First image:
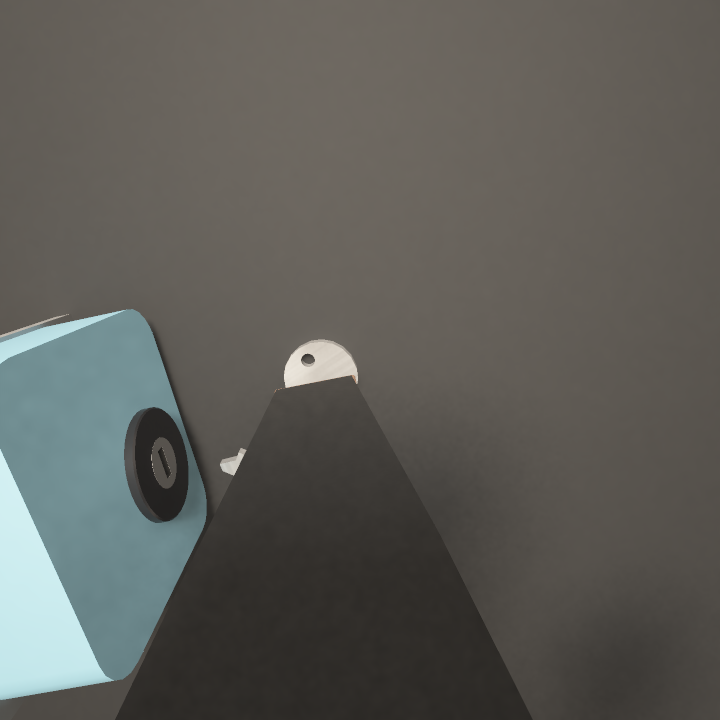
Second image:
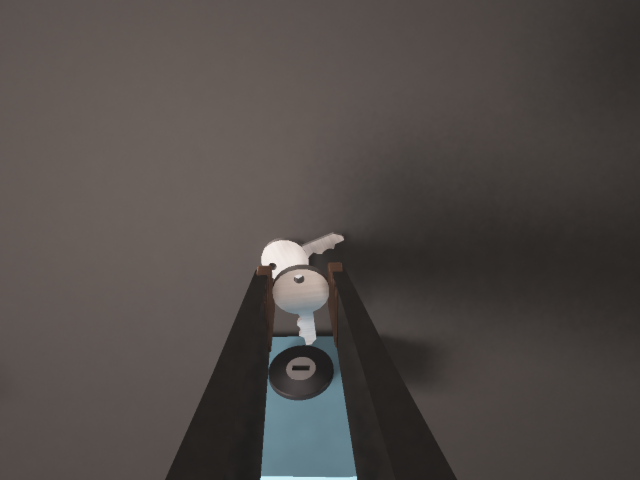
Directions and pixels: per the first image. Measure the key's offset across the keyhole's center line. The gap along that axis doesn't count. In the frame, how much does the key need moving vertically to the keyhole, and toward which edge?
3.5 mm, toward the top edge
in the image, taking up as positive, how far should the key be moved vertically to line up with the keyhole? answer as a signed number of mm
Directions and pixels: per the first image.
+3.5 mm
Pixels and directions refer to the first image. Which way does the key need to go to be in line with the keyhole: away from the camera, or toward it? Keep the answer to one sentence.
It needs to go toward the camera.
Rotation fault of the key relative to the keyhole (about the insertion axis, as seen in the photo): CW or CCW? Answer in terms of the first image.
CCW
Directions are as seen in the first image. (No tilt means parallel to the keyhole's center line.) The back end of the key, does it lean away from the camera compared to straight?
No
